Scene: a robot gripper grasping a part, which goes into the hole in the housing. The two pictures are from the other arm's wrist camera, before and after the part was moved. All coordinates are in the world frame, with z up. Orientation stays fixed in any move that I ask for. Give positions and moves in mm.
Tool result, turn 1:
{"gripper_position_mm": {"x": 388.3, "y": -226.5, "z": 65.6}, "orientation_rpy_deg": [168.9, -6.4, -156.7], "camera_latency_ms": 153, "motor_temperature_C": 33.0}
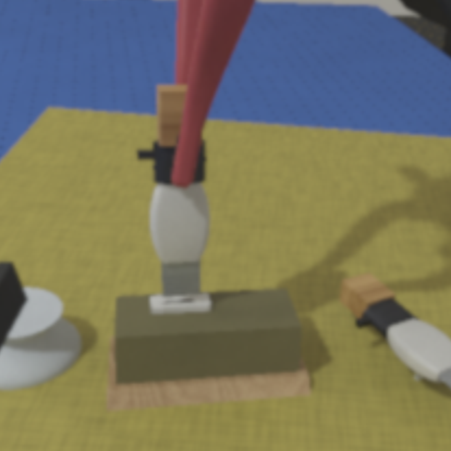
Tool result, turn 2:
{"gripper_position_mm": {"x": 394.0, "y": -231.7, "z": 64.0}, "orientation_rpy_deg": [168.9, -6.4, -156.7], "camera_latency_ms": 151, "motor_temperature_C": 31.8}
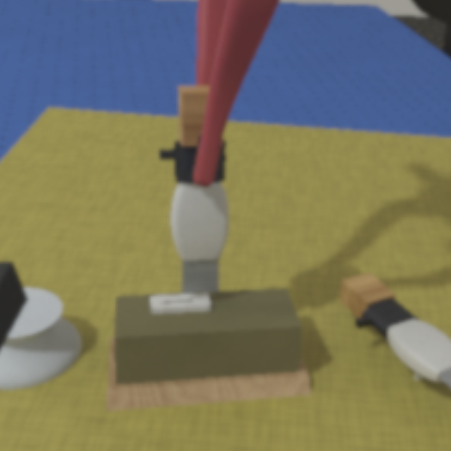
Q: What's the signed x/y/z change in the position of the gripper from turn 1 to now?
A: {"x": 5.7, "y": -5.2, "z": -1.6}

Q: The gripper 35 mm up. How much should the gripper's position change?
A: {"x": 0.0, "y": 0.0, "z": 35.0}
